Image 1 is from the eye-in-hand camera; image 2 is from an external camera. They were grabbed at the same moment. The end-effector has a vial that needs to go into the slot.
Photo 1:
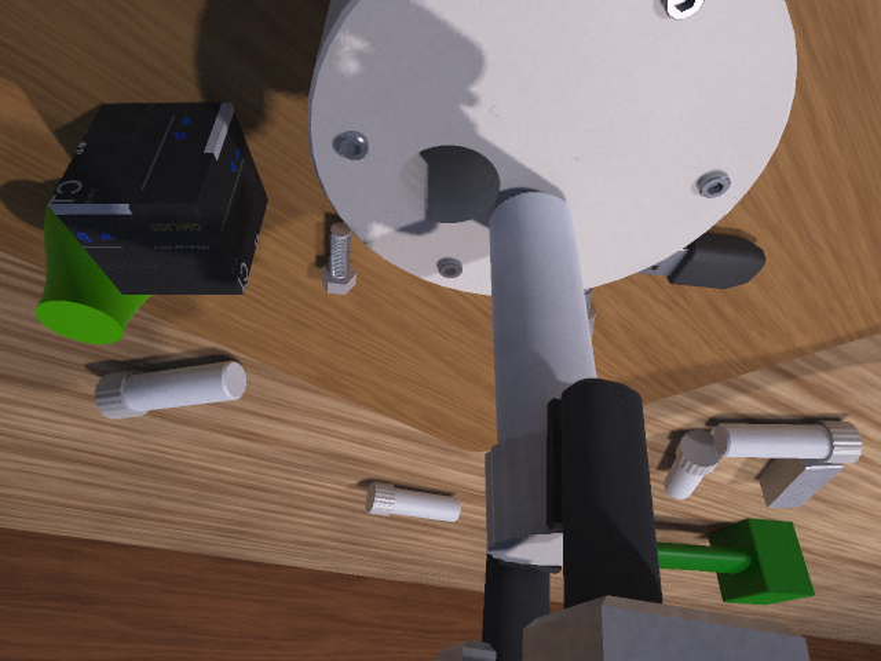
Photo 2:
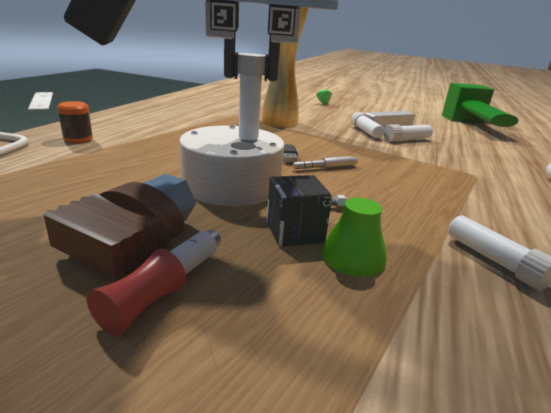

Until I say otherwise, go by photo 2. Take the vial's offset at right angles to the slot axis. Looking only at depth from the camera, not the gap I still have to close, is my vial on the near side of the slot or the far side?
It's on the far side.
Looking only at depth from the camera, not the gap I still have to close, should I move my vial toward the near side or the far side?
Toward the near side.
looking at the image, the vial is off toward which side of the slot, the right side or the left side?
the right side
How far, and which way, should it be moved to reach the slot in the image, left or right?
3.5 mm left
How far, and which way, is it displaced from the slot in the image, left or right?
3.5 mm right
